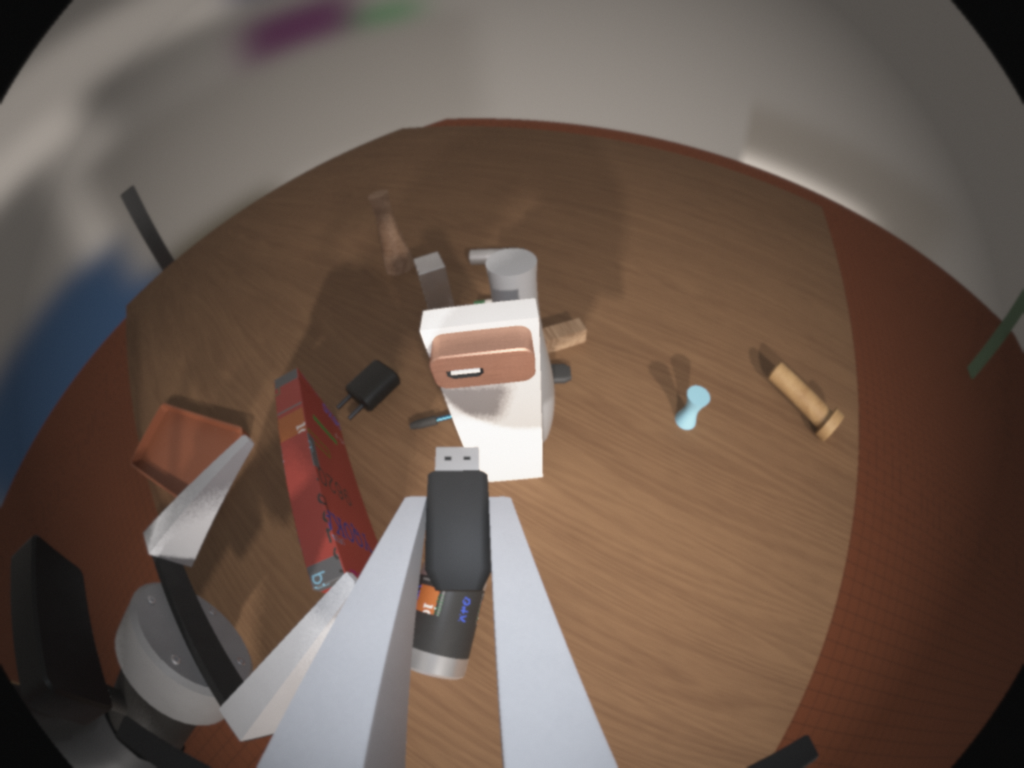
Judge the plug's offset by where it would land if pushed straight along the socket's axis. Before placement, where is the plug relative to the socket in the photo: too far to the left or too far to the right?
It's too far to the left.
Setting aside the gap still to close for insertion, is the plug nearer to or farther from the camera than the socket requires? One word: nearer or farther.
nearer
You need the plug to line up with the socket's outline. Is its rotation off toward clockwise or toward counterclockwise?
It's off toward clockwise.
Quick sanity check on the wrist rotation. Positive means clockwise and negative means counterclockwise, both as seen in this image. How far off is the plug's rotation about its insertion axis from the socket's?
8°
